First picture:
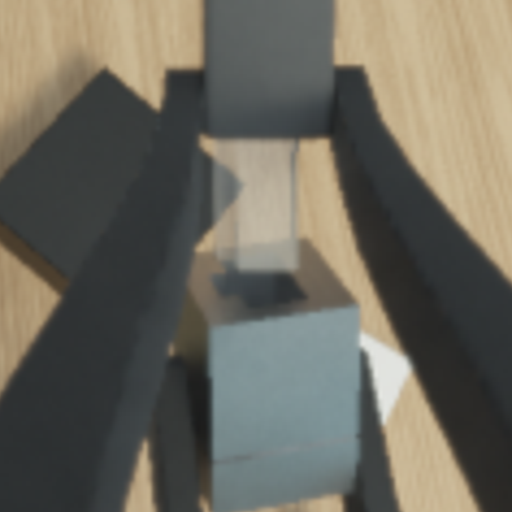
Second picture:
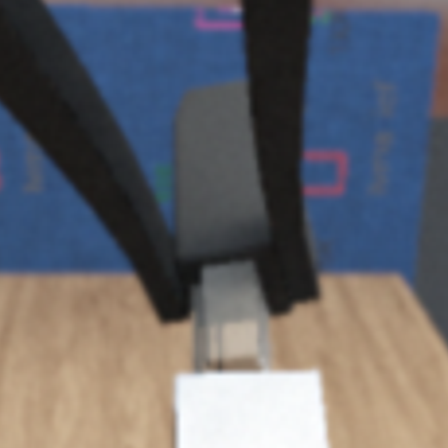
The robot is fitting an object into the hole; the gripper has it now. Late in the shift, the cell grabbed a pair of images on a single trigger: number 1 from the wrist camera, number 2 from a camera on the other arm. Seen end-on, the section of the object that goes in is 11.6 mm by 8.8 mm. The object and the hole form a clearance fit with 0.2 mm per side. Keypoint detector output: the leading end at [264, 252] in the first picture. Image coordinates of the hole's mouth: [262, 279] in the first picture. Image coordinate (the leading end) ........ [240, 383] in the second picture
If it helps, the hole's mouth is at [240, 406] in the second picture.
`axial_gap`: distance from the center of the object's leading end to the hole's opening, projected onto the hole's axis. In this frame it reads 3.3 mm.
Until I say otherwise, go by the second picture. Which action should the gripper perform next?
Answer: Tilt the object's tail end 6 deg toward the viewer, pivoting on its leading end. Roll it 16 deg anticlockwise, as seen from its tail end. Then push it straight in.
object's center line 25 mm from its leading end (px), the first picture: [266, 33]
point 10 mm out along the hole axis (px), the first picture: [262, 197]
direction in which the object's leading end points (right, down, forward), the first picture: [0.00, 0.99, 0.16]
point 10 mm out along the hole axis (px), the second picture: [235, 337]
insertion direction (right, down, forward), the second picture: [0.05, 0.89, -0.45]
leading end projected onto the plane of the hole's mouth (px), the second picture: [242, 406]
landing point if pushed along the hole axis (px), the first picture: [264, 279]
